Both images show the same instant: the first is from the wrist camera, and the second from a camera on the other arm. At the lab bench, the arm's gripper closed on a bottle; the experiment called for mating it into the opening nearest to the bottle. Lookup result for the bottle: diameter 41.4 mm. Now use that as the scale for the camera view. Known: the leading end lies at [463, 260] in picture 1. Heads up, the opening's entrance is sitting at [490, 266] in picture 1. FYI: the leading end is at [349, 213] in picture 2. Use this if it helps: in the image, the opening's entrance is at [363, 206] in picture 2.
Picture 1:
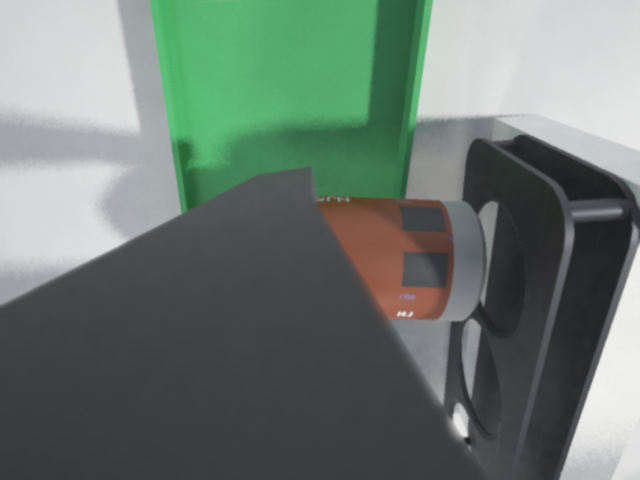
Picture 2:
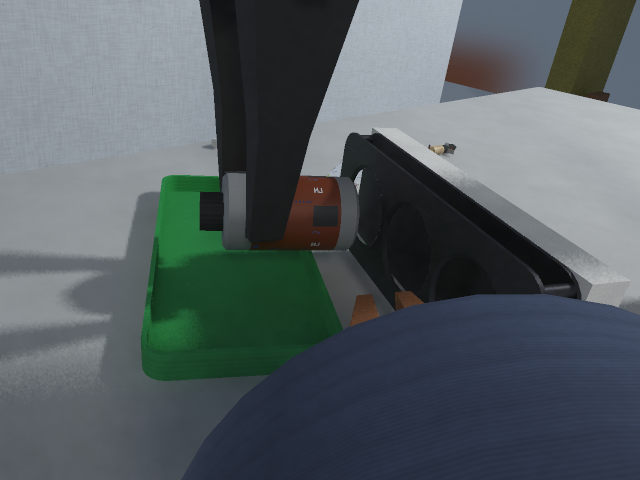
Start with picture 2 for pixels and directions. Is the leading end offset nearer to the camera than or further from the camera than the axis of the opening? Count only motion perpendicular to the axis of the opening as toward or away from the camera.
Further
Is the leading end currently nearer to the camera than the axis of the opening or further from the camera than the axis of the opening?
Further
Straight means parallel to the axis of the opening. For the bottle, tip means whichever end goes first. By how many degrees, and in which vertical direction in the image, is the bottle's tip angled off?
3° down
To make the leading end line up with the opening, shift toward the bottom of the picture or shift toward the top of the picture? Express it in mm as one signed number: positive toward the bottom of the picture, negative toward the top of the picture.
-4
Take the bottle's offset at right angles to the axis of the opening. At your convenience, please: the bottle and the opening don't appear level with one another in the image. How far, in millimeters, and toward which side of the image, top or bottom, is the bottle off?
Toward the bottom, 4 mm
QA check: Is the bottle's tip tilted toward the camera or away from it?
The tip is tilted 6° toward the camera.
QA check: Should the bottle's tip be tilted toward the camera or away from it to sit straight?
The tip should be tilted 6° away from the camera.
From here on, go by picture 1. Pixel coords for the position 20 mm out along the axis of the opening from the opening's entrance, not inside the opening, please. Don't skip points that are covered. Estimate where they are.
[431, 270]
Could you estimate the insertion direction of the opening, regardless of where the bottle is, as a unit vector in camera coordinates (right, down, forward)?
[1.00, -0.07, -0.04]
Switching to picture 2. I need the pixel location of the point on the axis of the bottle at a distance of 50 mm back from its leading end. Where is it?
[261, 212]
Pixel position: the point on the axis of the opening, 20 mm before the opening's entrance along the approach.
[330, 207]
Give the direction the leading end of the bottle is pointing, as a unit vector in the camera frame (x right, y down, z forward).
[0.97, 0.00, 0.24]
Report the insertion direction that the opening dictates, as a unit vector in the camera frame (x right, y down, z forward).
[0.94, -0.05, 0.34]
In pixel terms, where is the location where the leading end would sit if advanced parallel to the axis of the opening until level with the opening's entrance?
[361, 213]
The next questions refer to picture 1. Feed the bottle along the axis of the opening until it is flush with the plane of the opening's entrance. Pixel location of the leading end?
[485, 259]
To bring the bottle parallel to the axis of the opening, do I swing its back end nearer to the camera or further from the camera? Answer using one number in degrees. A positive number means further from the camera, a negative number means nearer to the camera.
4
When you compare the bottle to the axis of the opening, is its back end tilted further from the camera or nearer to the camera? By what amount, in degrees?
Nearer, 4°
